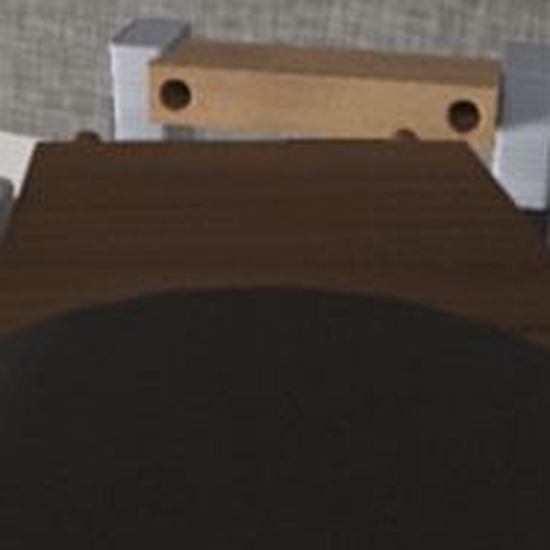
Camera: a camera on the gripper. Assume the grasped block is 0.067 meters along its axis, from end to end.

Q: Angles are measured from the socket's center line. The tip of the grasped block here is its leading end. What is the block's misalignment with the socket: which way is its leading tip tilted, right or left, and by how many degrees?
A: Left, 17.6 degrees

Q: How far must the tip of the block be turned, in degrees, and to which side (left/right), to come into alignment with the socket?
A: 17.6 degrees, right

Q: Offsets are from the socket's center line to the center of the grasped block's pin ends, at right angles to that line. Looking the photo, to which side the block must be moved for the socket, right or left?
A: Right

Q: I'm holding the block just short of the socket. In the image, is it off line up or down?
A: down

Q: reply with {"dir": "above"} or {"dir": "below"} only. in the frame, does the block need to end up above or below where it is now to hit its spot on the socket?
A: {"dir": "above"}

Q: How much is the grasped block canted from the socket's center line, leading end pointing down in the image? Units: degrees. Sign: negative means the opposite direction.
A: -3.5

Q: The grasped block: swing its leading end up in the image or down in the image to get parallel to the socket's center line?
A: down

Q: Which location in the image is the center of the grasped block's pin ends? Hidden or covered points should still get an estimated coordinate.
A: (246, 142)

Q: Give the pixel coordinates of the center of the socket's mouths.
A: (317, 104)

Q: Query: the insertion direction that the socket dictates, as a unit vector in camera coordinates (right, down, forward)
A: [0.19, -0.35, 0.92]

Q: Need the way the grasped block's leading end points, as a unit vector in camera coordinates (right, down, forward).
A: [-0.11, -0.41, 0.90]

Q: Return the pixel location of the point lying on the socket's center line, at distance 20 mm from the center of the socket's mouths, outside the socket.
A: (291, 136)

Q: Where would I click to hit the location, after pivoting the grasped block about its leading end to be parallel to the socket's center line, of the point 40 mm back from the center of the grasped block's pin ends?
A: (161, 234)

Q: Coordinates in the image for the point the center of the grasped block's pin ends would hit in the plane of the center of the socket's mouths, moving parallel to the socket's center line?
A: (269, 117)
